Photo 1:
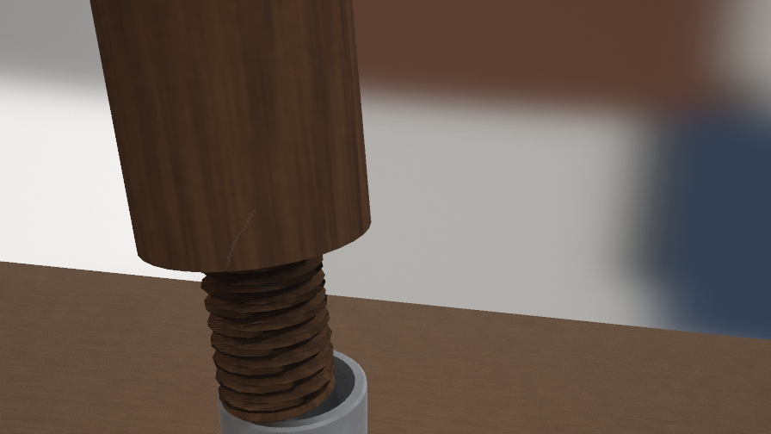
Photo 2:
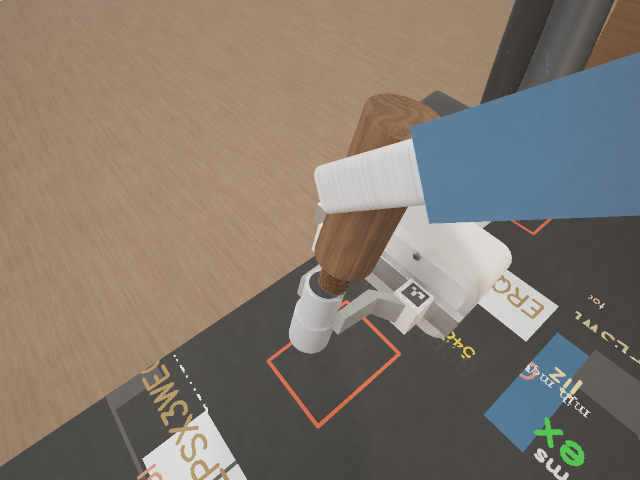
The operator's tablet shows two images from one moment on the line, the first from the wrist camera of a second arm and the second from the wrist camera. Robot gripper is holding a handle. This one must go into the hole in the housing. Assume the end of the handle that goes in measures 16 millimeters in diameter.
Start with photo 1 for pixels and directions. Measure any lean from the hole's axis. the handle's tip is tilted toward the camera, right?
yes
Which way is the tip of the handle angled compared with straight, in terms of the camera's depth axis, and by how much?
Toward the camera, 3°
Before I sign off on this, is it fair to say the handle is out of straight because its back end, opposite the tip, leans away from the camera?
Yes
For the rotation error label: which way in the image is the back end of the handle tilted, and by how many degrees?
Left, 4°
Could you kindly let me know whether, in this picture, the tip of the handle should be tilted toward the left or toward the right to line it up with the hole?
The tip should be tilted toward the left.
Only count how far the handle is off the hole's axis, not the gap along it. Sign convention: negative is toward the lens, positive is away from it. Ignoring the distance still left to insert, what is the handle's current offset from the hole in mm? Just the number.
-2.7
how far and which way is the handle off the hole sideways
2.0 mm left
